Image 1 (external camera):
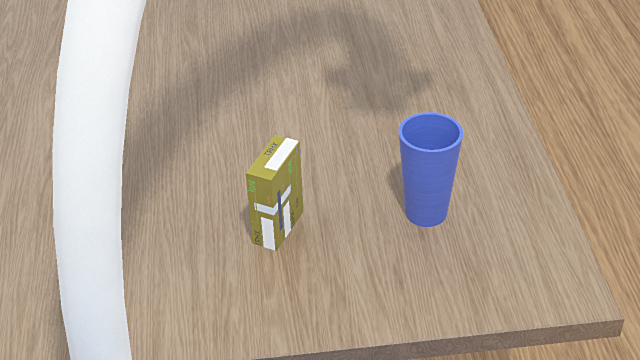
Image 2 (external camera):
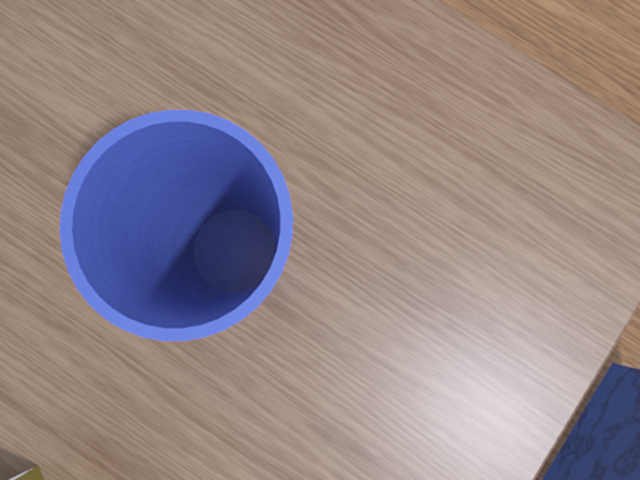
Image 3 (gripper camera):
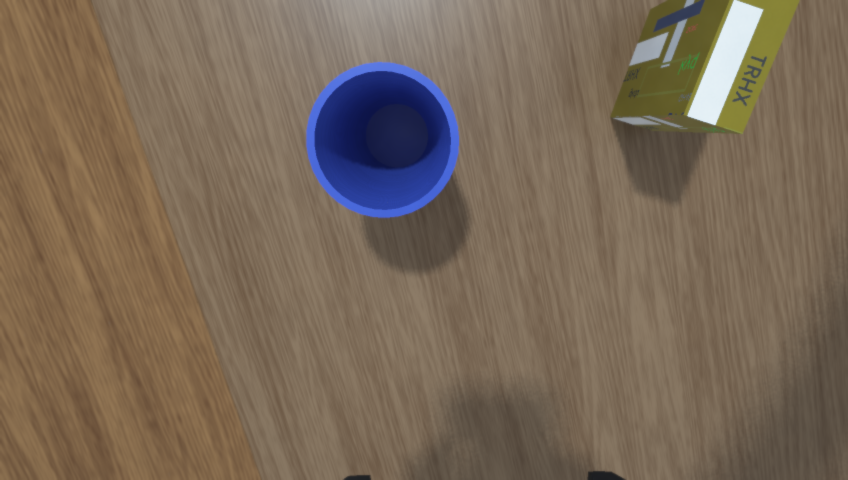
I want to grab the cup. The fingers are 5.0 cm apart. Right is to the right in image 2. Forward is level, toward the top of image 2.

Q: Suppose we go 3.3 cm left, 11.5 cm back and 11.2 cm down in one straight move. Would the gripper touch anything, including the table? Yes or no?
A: No
